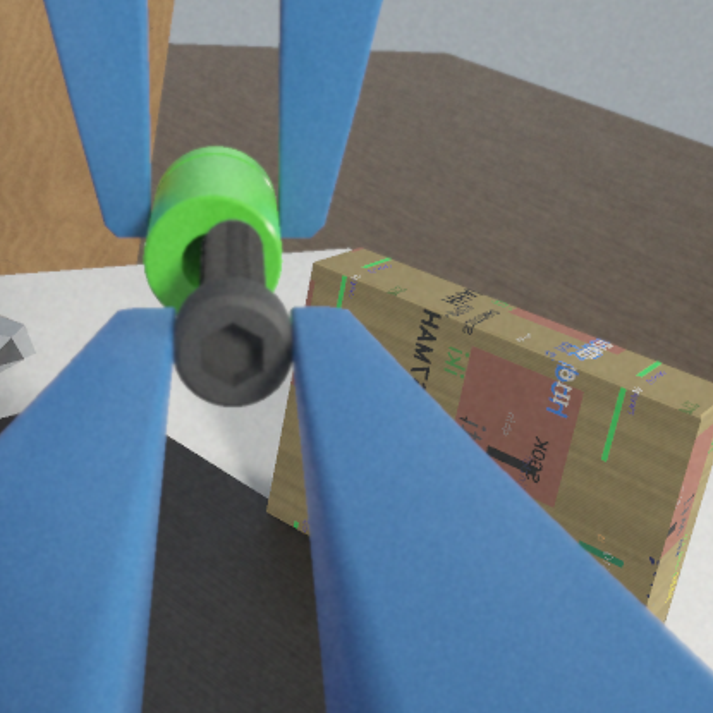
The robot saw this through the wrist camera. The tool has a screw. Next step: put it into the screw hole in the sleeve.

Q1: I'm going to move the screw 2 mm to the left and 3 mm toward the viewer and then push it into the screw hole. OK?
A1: Not yet. That move goes the wrong way. Move the screw 2 mm to the left and 3 mm away from the viewer. Then guide it straight in.
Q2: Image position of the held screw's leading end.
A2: [232, 247]
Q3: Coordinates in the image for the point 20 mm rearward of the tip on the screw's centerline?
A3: [232, 304]
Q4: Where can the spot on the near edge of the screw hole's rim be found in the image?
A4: [213, 232]
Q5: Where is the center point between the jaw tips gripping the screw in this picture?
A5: [232, 321]
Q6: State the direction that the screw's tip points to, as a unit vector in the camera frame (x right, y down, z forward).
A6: [0.01, -0.29, 0.96]
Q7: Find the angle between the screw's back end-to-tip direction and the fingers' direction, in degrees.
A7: 0.0
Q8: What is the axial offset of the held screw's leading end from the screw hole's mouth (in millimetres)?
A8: 2
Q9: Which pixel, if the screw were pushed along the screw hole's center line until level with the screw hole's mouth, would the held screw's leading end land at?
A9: [232, 243]
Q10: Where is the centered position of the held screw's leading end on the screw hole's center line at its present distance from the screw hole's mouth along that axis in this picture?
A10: [212, 266]
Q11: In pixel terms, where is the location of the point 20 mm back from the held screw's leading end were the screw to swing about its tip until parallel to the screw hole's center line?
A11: [232, 304]
